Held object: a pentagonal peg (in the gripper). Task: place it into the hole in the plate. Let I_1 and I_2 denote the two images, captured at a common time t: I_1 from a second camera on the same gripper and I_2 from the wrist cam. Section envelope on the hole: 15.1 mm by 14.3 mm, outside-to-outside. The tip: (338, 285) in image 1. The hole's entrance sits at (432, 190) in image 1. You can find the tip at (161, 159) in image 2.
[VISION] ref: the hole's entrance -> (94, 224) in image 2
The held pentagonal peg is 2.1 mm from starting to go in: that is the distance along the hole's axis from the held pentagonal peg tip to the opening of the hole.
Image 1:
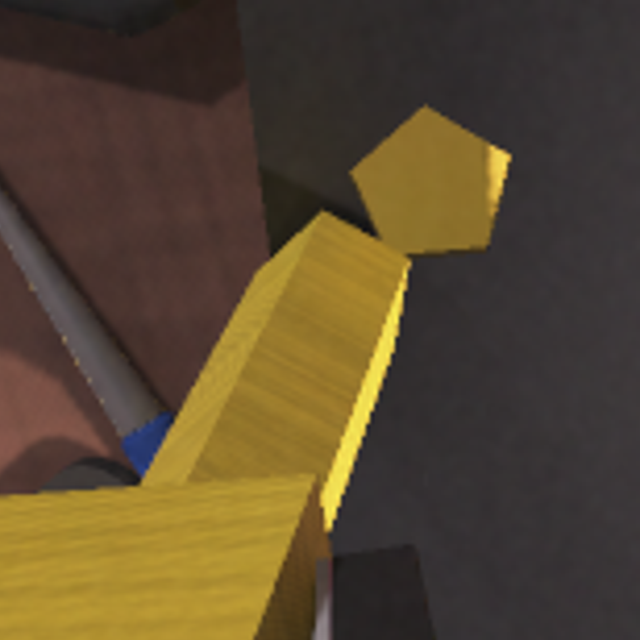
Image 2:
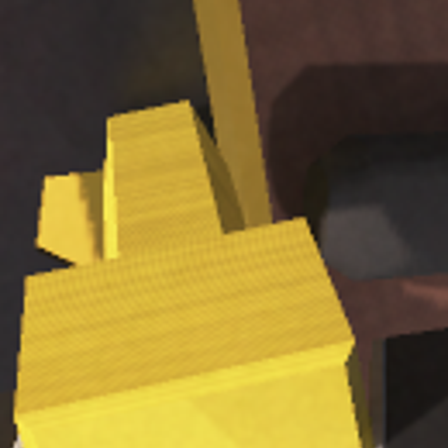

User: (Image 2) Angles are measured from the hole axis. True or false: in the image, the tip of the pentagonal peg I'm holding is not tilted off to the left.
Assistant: False
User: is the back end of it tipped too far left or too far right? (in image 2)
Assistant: right
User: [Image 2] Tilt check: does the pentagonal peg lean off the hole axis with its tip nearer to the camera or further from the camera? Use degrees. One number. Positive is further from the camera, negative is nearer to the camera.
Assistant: 5
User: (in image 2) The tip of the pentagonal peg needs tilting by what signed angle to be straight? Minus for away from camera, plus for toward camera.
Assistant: +5°
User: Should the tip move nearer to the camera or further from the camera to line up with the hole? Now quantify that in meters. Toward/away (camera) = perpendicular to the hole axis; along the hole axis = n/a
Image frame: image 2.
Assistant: Further, 0.0109 m
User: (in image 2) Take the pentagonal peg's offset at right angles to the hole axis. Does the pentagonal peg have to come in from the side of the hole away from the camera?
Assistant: No
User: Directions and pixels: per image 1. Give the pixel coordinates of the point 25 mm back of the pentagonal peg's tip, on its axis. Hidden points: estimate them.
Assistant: (289, 396)
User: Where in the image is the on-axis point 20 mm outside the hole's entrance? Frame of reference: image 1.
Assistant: (431, 259)
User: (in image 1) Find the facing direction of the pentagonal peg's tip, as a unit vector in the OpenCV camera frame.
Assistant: [0.17, -0.51, 0.84]
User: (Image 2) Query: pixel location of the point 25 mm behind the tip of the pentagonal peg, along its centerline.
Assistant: (172, 226)
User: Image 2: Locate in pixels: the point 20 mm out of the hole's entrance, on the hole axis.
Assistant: (73, 290)
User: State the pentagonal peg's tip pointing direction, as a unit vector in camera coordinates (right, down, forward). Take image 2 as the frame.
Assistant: [-0.17, -0.40, 0.90]
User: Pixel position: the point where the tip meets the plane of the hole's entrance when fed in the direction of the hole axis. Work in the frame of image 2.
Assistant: (162, 153)
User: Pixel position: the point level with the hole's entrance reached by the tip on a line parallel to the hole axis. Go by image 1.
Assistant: (339, 278)
